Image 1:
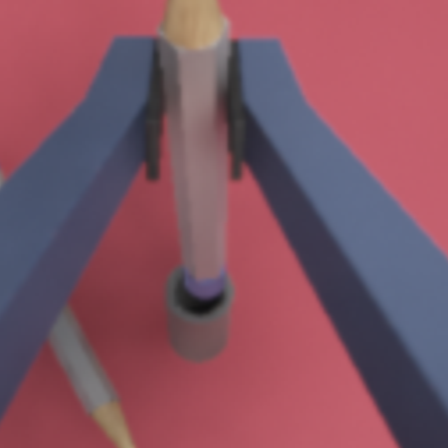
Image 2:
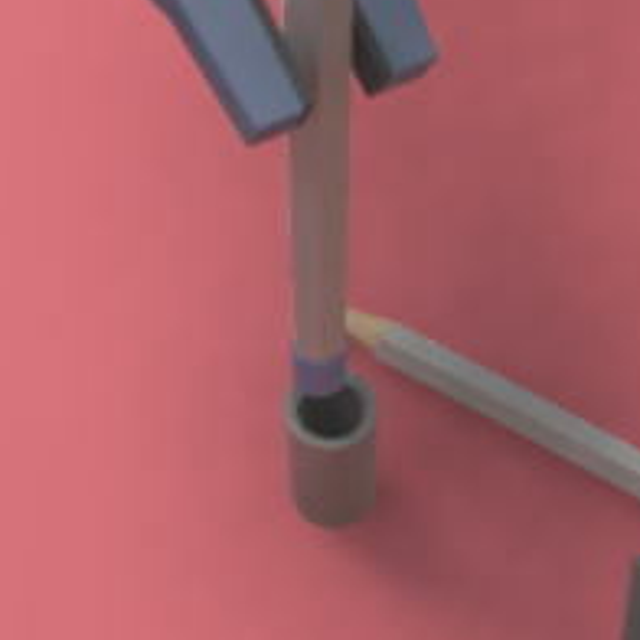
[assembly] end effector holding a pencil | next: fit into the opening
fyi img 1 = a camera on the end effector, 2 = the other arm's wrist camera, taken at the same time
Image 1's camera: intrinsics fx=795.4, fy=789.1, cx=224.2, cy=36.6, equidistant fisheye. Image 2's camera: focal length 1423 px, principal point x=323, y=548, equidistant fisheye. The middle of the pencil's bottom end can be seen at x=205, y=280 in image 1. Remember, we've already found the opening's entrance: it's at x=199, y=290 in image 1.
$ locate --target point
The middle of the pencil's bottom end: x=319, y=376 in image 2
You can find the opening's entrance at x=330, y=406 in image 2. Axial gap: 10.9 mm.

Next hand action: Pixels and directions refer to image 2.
Move the pencil 1.8 mm to the right. Then slide it straight in.
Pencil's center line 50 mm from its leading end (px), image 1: x=200, y=189
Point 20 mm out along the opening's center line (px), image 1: x=200, y=261
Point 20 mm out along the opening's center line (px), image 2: x=328, y=353
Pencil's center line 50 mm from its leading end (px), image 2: x=318, y=207
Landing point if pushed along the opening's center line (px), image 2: x=321, y=404
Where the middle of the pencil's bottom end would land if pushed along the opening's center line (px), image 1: x=204, y=295
